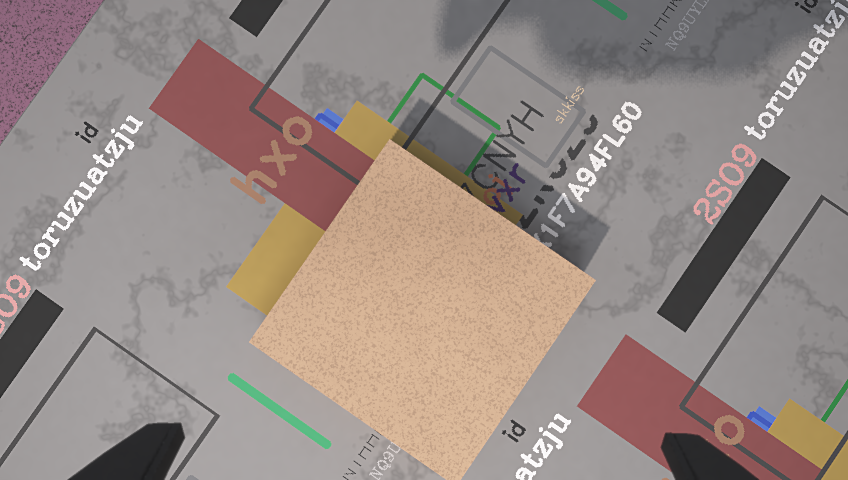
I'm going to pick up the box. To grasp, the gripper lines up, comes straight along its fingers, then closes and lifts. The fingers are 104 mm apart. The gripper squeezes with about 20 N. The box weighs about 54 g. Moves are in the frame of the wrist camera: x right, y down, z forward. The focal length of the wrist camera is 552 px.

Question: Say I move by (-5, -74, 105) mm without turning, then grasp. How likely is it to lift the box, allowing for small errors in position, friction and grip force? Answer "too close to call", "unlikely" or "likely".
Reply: unlikely

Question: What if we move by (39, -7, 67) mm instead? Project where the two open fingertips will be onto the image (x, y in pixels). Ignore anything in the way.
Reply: (384, 341) and (691, 347)

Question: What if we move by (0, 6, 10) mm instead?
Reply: (202, 438) and (644, 447)

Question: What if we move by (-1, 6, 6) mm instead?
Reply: (192, 446) and (647, 456)

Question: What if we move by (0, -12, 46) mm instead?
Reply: (250, 337) and (596, 344)
